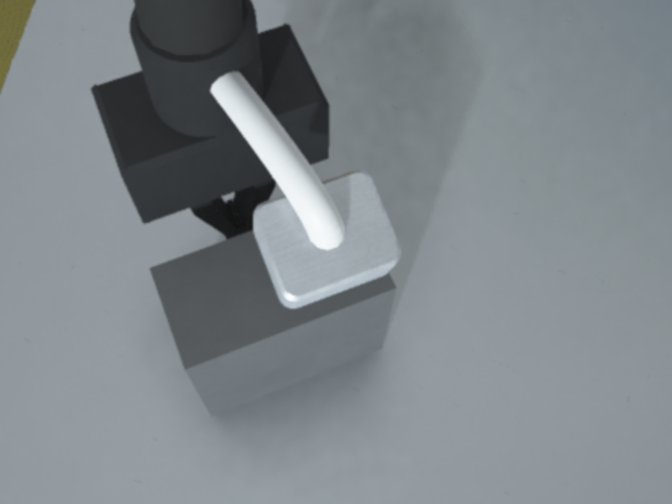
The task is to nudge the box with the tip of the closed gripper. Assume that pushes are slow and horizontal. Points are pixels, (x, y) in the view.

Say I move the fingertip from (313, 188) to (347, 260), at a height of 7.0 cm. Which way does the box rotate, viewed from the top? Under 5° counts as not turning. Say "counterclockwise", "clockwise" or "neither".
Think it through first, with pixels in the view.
In the view, it goes mostly down.
The center of mass is at (277, 312). Projected to the push's height, it's at (274, 297).
The push's line passes right of the center of mass.
Pushing down, right of the center of mass, turns it clockwise.
Answer: clockwise
